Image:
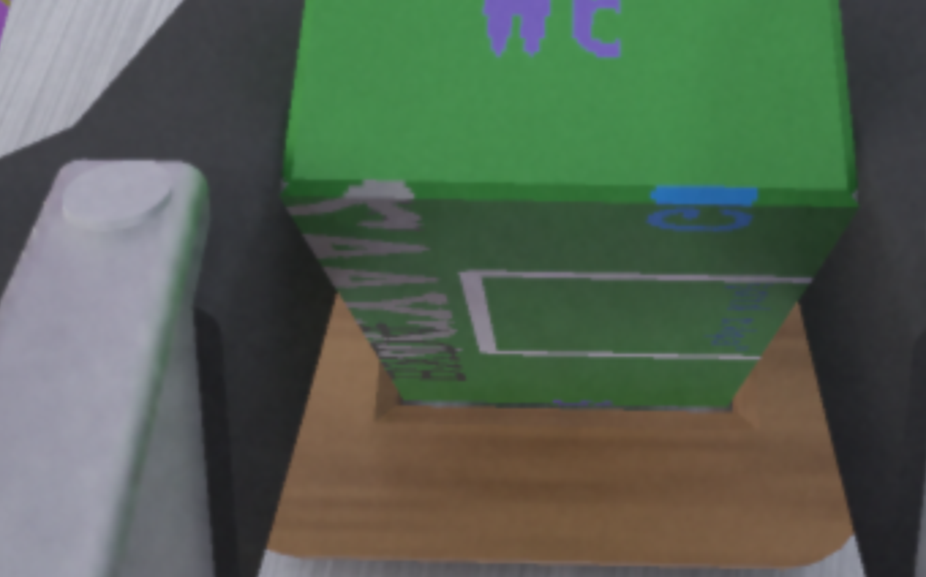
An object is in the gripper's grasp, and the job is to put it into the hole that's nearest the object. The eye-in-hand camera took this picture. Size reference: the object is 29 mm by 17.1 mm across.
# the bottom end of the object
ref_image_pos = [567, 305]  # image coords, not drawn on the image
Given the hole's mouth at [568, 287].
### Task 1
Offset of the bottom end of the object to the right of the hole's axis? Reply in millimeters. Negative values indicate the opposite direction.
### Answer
0

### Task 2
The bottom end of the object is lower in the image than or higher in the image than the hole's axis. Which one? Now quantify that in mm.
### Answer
Lower, 5 mm

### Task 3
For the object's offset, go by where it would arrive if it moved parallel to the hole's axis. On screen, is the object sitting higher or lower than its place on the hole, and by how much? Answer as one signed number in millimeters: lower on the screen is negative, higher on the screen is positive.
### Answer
-5 mm

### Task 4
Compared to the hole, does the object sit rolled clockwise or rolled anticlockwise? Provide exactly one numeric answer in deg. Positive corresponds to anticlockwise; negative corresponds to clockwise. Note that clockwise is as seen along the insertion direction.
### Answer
0

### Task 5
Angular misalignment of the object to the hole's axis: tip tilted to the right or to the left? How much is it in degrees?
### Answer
0°

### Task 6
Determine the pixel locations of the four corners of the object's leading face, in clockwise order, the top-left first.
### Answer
[425, 217], [711, 222], [718, 400], [412, 393]

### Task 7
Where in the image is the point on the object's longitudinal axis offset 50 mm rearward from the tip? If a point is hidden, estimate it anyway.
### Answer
[570, 126]

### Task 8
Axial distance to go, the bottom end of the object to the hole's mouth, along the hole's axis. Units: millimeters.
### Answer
Unclear when looking along the axis: about 7 to 23 mm. A side view would help.

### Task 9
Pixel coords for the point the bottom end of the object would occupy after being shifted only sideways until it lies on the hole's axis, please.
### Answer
[569, 253]

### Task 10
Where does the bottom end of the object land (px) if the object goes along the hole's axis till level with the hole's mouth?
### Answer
[566, 336]

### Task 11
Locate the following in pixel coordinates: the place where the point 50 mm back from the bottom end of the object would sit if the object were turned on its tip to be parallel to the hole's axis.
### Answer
[570, 126]

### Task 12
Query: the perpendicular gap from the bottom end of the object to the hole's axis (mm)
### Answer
5 mm

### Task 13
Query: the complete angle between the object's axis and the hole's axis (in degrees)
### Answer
0°
